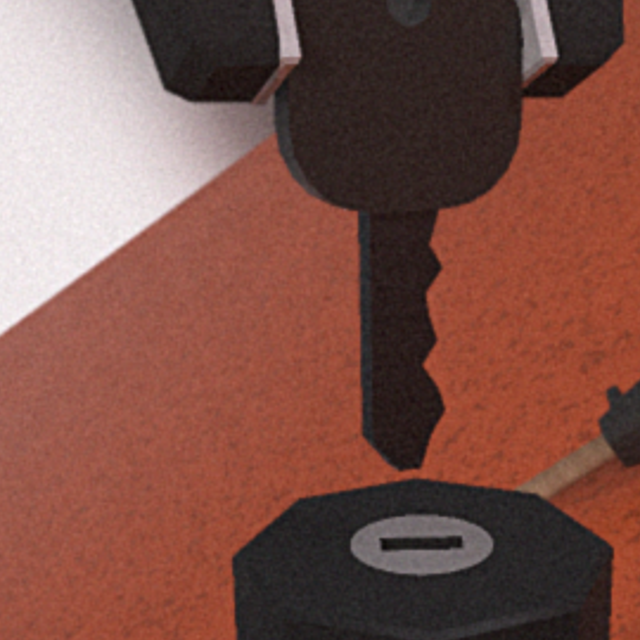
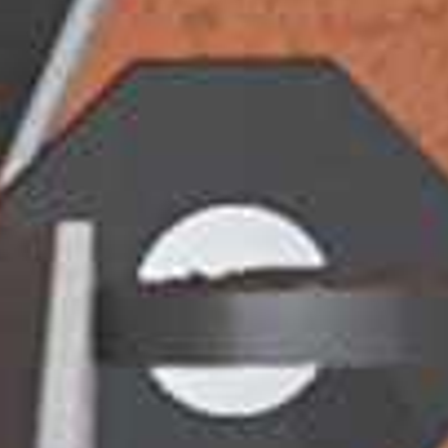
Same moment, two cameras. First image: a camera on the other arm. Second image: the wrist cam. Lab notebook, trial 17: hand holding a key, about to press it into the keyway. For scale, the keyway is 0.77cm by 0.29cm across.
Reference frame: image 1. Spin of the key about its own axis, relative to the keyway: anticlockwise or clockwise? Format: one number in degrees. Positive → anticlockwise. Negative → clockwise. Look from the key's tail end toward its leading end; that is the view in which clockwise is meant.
23
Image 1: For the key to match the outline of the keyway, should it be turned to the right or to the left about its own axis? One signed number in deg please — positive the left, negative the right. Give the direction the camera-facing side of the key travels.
23
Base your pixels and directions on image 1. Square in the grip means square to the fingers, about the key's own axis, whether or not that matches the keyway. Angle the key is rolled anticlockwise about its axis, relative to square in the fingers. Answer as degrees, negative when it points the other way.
0
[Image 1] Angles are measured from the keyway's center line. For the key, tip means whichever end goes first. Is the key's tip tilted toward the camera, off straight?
Yes.
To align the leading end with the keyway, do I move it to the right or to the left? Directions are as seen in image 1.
Right
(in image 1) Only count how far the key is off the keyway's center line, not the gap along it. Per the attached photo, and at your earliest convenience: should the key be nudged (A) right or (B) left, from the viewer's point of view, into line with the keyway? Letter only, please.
A
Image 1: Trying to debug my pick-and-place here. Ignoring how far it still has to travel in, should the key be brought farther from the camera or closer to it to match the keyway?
Farther
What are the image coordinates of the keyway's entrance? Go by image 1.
(421, 543)
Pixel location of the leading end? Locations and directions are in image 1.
(404, 466)
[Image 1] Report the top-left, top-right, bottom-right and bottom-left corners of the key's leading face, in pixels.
(387, 464), (409, 461), (421, 468), (399, 471)
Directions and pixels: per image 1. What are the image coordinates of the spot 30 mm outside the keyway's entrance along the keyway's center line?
(420, 223)
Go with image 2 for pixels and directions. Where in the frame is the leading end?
(278, 283)
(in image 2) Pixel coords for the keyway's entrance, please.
(235, 309)
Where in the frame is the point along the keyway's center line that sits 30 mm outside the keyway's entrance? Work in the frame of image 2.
(263, 303)
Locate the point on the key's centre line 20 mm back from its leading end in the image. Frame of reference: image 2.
(293, 300)
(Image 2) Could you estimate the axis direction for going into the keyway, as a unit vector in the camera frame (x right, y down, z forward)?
[-0.09, 0.26, 0.96]
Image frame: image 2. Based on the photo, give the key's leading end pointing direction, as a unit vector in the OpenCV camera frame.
[-0.07, 0.19, 0.98]
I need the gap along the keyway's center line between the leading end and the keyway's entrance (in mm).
8.5 mm
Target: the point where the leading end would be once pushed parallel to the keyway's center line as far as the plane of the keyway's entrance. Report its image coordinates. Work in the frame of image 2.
(270, 286)
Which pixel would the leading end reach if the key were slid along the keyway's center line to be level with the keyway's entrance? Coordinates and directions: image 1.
(405, 554)
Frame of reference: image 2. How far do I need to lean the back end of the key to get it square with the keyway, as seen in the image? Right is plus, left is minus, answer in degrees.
2°
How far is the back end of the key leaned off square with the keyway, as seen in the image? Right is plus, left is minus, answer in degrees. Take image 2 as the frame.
-2°
